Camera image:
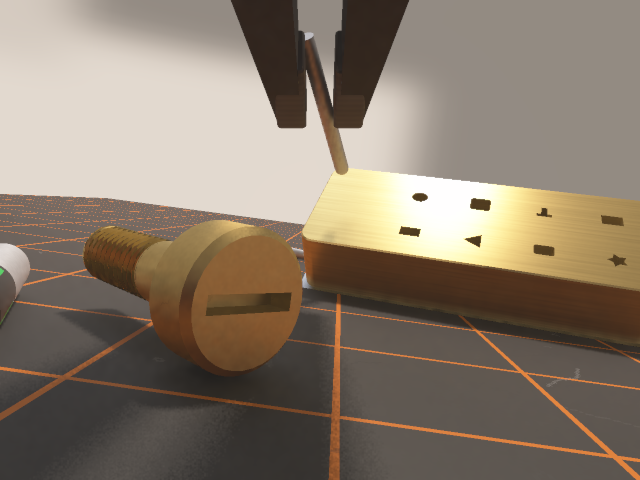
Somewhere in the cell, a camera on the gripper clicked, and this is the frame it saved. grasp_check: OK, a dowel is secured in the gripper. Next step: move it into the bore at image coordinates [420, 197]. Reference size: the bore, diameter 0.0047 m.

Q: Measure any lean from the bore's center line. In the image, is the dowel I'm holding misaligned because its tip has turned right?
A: Yes
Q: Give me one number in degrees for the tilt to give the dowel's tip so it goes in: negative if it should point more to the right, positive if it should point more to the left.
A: +10°
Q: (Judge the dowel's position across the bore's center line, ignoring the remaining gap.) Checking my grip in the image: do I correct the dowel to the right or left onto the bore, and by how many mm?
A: Right, 24 mm
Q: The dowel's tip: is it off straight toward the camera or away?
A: Away, by 6°.
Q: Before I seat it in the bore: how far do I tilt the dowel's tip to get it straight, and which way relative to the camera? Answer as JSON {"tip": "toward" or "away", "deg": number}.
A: {"tip": "toward", "deg": 6}
